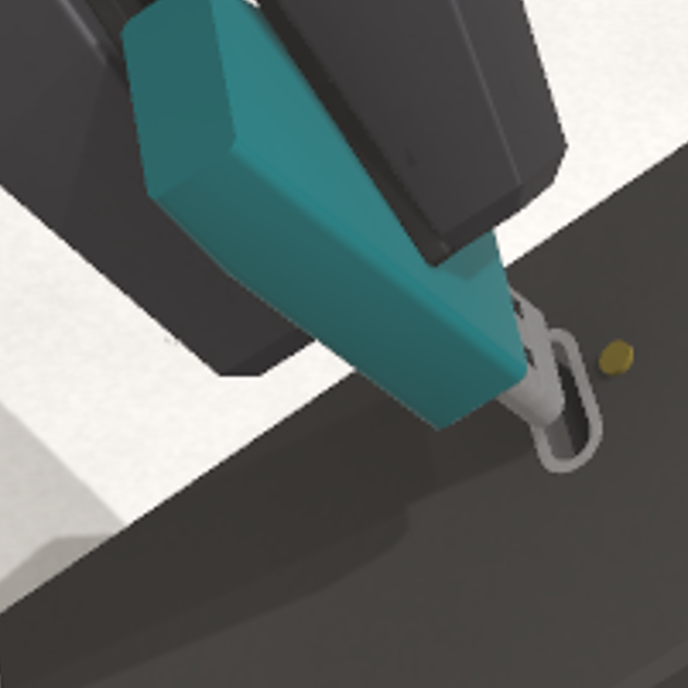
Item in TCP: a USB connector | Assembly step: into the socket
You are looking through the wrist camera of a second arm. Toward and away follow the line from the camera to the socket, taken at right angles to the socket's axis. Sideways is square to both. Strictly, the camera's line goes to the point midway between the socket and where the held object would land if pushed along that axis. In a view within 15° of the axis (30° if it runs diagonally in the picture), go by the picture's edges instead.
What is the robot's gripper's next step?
Turn the USB connector 3.2 deg counterclockwise, as seen from its back end. Shift the USB connector 1 mm down in the image and 1 mm closer to the camera. Then slide it straight in.
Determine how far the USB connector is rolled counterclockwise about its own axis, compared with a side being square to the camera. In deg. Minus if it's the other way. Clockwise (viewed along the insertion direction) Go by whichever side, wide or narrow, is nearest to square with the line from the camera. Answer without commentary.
-28.1
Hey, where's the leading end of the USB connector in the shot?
x=538, y=369
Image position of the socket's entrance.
x=558, y=400
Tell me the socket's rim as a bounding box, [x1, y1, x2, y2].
[526, 341, 590, 460]
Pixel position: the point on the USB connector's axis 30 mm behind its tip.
x=191, y=95
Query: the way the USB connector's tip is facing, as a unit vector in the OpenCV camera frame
[0.56, 0.42, 0.71]
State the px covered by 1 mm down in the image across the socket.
18.1
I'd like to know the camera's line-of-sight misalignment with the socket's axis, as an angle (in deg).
45.8 deg
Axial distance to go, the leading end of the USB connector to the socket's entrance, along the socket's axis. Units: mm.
1 mm
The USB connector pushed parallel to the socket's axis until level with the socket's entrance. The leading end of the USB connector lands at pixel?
x=553, y=381
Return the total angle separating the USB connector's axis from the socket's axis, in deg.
0.0 deg
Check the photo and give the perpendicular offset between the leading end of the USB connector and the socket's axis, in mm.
1 mm
